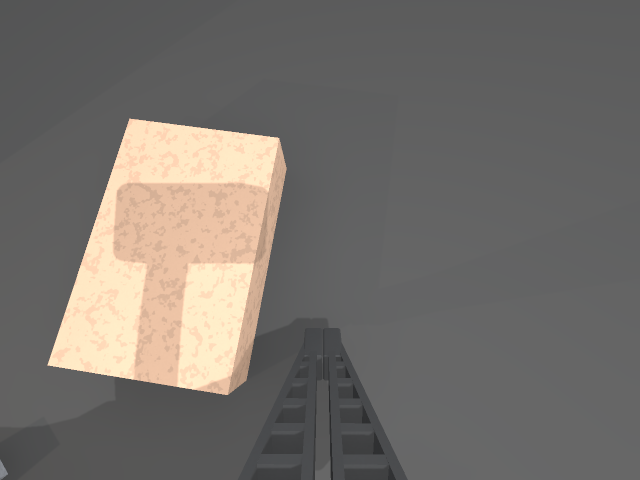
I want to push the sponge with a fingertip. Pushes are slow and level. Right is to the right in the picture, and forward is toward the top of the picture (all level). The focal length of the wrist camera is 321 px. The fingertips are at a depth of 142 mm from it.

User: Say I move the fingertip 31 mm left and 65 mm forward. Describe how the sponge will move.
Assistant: It slides, and turns counterclockwise by about 15° (seen from above).
